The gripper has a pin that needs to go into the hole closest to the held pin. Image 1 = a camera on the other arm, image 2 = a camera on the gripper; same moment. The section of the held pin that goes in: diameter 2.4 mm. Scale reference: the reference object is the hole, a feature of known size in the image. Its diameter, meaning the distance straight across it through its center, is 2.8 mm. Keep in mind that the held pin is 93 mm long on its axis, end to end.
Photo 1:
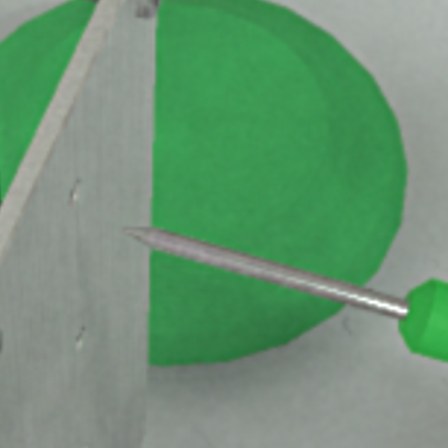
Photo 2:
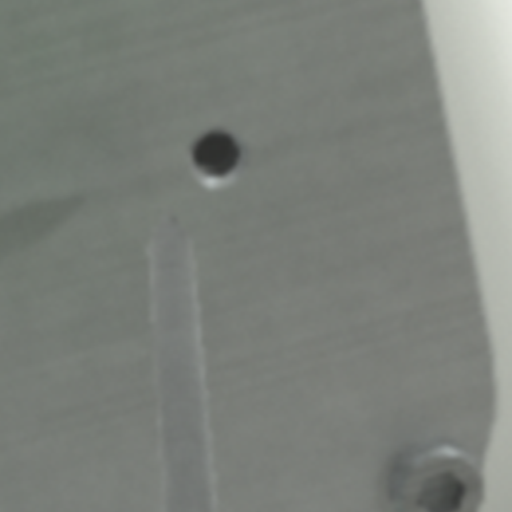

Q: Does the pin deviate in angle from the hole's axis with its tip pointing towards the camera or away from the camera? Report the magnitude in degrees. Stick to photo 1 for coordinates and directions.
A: 14° towards

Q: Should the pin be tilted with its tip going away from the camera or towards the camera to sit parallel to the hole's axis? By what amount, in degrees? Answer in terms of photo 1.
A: 14° away

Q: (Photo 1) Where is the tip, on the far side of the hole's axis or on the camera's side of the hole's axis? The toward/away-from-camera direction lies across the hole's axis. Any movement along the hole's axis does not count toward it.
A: Far side

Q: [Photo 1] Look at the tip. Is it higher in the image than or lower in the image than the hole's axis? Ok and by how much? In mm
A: 2.4 mm lower

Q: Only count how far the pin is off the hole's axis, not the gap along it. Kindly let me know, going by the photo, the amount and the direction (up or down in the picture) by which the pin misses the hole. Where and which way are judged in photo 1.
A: Down, 2.4 mm

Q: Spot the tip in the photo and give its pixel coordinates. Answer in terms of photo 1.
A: (122, 228)

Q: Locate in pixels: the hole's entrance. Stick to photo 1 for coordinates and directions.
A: (74, 193)

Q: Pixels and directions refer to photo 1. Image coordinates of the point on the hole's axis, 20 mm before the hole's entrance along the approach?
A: (245, 241)

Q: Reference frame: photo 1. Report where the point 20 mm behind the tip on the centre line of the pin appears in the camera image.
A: (290, 277)

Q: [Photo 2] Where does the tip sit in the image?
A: (167, 212)

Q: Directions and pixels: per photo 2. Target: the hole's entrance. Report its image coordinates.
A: (218, 157)

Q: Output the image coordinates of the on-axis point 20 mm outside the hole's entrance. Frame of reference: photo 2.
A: (308, 288)

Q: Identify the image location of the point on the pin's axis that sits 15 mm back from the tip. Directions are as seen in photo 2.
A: (179, 369)

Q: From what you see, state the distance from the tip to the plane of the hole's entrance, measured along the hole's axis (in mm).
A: 5.7

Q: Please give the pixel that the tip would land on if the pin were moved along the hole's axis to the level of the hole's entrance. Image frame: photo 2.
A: (148, 178)

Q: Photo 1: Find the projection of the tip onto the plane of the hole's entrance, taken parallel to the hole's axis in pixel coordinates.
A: (76, 215)

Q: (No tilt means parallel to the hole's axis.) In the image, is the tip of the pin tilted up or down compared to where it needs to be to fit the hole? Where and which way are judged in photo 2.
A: up
